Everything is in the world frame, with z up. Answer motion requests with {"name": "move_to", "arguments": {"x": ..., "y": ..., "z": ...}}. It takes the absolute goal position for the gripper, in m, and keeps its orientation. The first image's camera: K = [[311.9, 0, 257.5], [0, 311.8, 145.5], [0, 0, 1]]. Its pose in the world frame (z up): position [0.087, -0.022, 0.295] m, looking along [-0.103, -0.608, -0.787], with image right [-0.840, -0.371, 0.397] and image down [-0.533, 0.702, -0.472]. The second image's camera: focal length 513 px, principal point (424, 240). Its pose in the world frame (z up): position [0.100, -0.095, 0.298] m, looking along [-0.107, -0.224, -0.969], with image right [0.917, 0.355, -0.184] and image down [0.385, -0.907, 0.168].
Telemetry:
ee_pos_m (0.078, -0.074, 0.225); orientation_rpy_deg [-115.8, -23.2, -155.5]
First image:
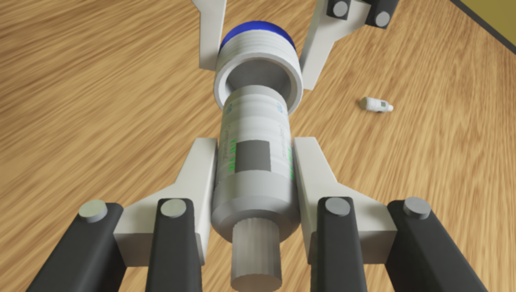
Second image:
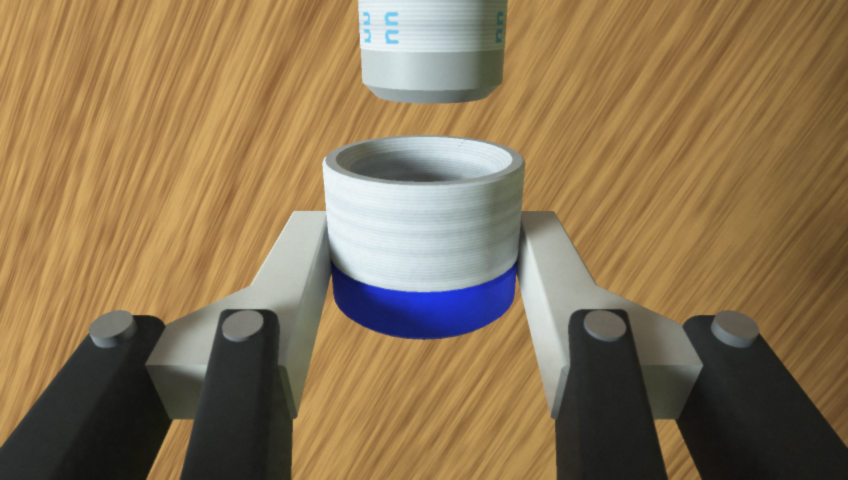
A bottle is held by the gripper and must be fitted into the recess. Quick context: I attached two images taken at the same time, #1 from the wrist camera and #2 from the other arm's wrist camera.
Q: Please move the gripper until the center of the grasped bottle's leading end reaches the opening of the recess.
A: {"name": "move_to", "arguments": {"x": 0.080, "y": -0.083, "z": 0.223}}
